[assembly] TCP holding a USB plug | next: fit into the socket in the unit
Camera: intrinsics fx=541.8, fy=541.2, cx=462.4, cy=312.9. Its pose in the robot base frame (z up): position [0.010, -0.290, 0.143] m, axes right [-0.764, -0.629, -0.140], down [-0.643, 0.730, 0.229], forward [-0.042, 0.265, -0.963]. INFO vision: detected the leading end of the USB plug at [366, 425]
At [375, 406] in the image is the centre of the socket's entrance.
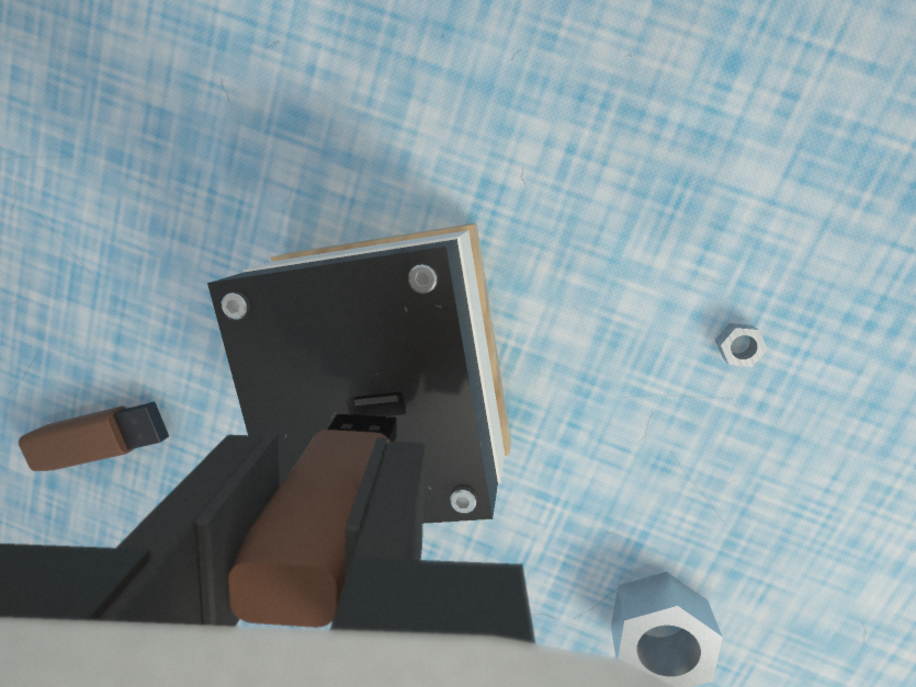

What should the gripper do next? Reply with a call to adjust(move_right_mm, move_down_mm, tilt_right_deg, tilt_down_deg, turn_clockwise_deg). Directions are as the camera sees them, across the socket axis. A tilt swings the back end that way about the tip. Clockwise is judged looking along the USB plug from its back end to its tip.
adjust(-0.2, -1.2, -6, 1, -12)
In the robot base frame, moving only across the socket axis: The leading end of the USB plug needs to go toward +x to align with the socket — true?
Yes
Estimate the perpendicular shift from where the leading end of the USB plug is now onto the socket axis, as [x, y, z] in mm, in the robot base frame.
[1.0, -0.8, 0.0]
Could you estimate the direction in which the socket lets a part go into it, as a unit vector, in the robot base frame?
[0.00, 0.00, -1.00]
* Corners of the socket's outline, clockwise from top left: [345, 397], [402, 391], [406, 414], [350, 420]
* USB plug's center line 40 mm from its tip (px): [301, 558]
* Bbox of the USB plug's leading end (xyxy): [336, 413, 397, 437]
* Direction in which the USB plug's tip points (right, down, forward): [0.04, -0.22, 0.97]
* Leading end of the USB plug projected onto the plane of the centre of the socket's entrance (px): [377, 411]
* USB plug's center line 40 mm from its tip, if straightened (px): [269, 558]
